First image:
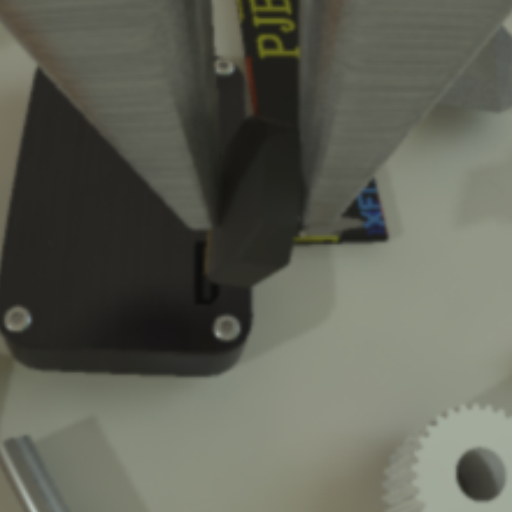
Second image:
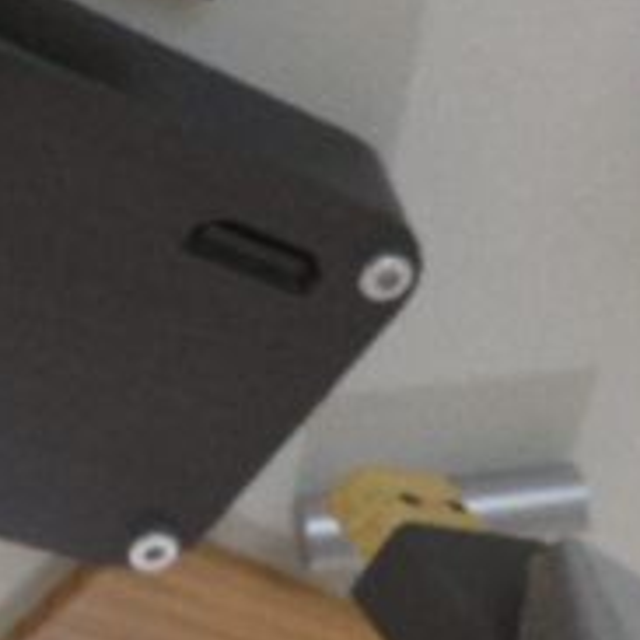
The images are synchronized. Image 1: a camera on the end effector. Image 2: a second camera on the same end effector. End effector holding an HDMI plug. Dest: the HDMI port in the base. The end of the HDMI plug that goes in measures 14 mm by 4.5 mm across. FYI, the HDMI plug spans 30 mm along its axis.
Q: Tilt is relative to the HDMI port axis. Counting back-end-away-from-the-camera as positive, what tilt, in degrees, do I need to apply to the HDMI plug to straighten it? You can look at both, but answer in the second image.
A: -6 degrees

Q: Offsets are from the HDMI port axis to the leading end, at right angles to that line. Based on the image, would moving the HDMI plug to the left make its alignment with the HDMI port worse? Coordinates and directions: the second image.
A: No

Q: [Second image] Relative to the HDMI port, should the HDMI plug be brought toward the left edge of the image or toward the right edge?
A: It should be brought toward the left edge.

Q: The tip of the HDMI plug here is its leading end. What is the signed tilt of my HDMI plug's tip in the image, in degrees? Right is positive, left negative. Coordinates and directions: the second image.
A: -16°

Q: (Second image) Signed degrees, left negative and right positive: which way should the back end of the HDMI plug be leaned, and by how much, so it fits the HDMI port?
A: -16°

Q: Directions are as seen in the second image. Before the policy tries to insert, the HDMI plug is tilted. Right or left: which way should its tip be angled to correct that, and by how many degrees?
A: Right, 16 degrees

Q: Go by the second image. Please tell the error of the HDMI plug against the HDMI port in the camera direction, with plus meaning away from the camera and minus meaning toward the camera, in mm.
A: +5.1 mm

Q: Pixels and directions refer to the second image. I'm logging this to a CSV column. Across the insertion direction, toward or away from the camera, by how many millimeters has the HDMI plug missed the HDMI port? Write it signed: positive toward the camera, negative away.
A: -5.1

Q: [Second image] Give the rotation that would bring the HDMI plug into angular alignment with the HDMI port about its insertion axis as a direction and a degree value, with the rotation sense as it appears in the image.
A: anticlockwise 3 deg
